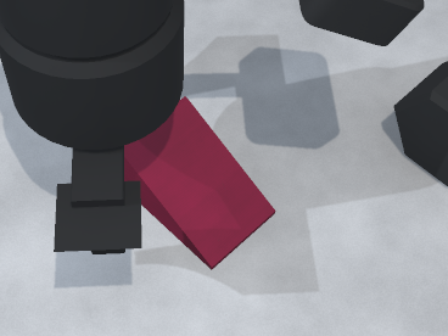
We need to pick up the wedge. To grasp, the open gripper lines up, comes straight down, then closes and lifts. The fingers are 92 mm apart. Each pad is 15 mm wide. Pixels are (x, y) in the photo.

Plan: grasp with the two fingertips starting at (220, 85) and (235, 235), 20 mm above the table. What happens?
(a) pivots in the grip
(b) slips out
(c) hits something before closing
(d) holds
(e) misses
b
